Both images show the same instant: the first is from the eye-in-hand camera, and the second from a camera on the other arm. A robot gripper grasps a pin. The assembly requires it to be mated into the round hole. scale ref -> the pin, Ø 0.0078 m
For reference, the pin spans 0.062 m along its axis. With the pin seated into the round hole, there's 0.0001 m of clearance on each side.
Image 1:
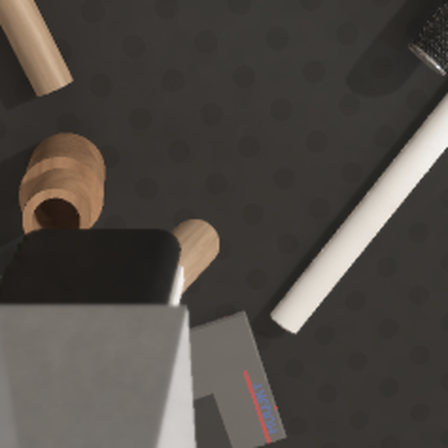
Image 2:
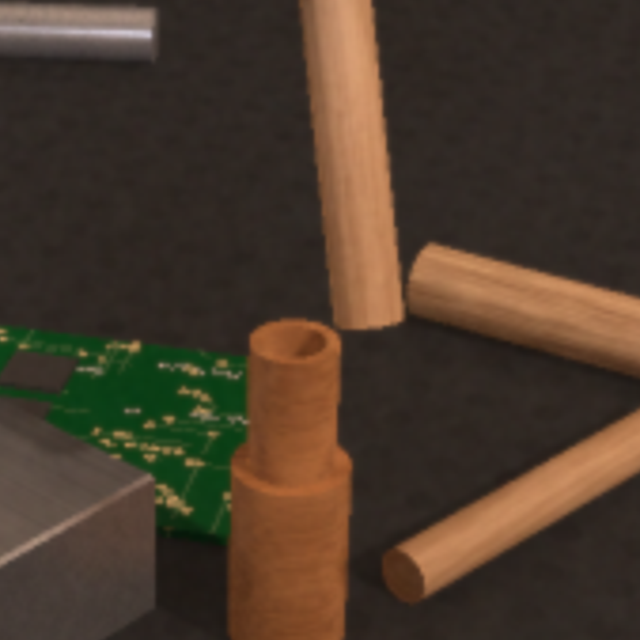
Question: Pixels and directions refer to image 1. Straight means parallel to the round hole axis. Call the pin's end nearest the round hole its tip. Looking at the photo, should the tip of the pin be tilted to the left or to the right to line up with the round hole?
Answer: To the left.
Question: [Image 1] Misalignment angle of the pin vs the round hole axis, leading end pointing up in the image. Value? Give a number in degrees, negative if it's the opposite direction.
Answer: 0
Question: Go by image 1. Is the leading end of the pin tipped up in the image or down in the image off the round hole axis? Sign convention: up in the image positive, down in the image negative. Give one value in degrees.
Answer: 0
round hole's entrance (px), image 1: [56, 221]
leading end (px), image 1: [196, 242]
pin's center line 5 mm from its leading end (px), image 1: [187, 251]
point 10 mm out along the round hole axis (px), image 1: [53, 236]
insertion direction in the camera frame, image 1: [-0.16, -0.32, 0.93]
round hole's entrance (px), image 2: [294, 341]
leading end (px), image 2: [369, 321]
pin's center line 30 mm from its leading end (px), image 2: [341, 53]
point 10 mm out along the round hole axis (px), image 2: [296, 269]
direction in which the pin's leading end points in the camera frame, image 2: [0.12, 0.98, 0.17]
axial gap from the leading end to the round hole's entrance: 14 mm
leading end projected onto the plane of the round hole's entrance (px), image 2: [364, 432]
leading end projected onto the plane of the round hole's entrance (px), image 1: [190, 220]
